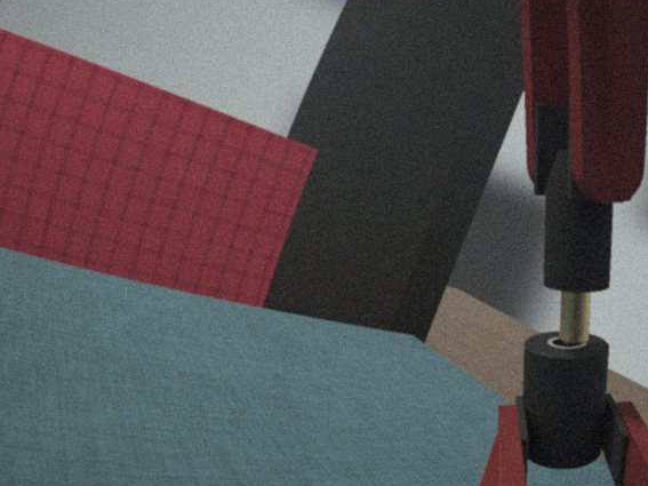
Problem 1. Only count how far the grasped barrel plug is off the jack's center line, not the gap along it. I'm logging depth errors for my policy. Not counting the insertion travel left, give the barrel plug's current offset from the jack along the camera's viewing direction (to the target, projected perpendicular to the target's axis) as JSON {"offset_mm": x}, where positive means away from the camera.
{"offset_mm": -4}
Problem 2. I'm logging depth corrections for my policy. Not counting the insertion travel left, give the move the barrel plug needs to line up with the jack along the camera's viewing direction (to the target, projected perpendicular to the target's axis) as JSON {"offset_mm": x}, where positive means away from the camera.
{"offset_mm": 4}
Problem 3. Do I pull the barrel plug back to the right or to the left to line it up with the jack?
left
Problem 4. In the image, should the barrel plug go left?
Yes
